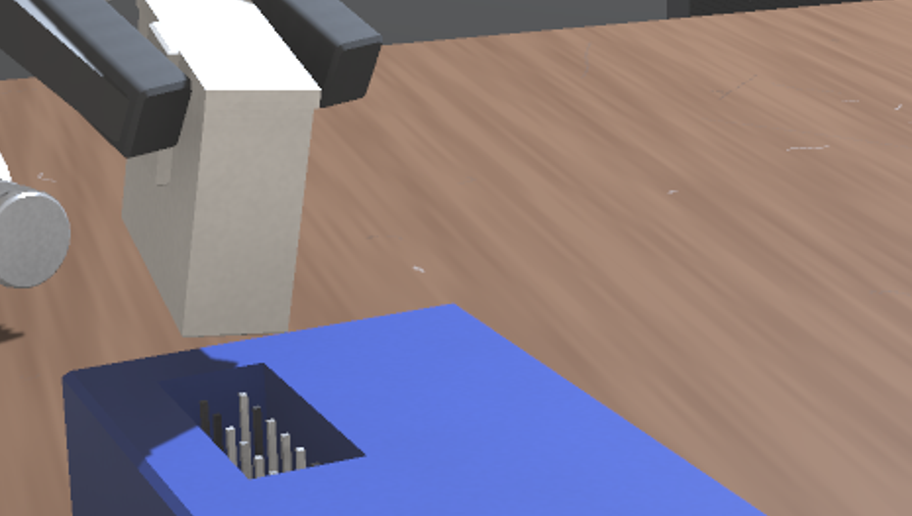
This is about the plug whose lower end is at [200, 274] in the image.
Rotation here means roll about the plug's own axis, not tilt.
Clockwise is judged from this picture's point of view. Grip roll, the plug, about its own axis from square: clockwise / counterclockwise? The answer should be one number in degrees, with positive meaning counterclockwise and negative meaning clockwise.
-25

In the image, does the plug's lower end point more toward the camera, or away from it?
Away

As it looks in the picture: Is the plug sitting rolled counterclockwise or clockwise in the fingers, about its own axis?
Clockwise

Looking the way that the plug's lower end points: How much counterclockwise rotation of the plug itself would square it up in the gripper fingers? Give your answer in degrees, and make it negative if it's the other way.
25
